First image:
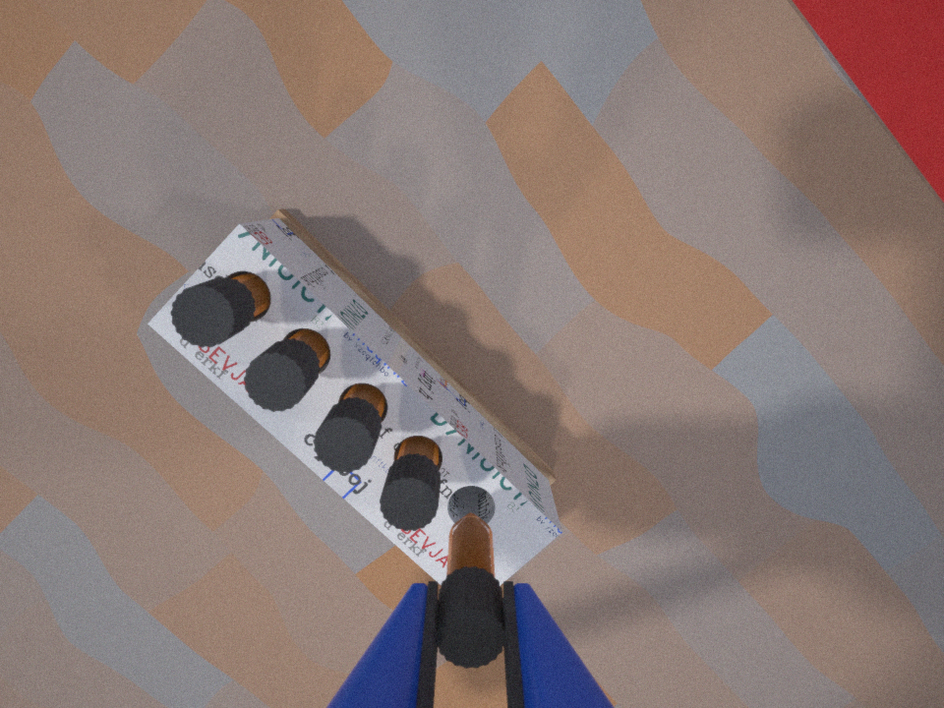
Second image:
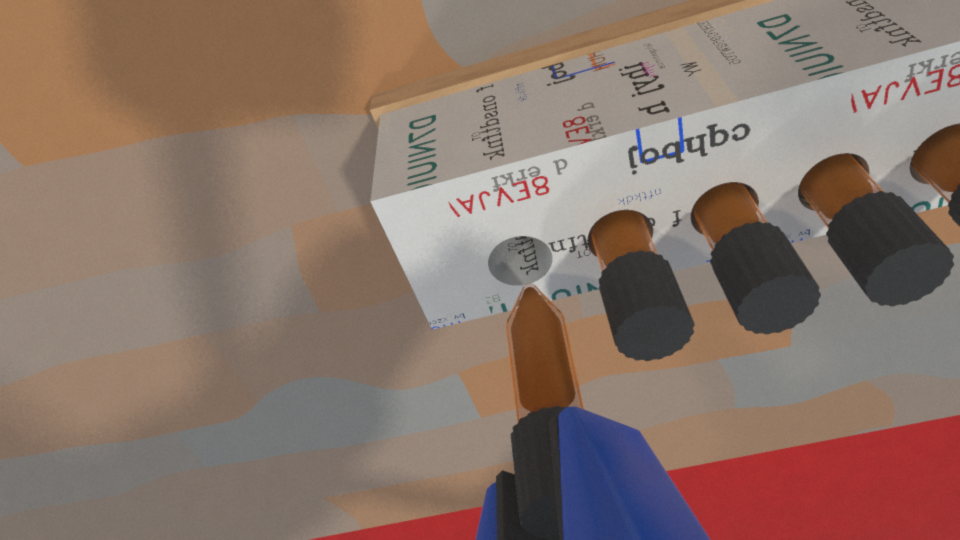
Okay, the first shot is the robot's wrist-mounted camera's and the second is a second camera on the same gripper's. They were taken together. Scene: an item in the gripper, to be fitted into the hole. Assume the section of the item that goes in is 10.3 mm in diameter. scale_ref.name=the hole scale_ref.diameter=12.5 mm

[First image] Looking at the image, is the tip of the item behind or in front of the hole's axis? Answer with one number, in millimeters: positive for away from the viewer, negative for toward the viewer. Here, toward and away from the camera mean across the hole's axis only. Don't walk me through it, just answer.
-1.0
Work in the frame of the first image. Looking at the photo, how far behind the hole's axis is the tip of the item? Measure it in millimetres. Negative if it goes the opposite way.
-1.0
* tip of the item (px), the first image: (470,517)
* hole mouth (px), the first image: (471,507)
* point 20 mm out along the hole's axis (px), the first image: (471,548)
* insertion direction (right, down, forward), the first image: [0.00, -0.24, 0.97]
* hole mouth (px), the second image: (520,261)
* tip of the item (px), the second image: (529,288)
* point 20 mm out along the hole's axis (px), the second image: (532,337)
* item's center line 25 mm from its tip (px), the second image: (547,396)
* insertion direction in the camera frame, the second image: [-0.06, -0.65, 0.75]
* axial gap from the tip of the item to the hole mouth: 7.2 mm
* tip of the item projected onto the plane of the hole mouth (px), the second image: (525,263)
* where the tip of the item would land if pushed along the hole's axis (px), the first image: (470,504)
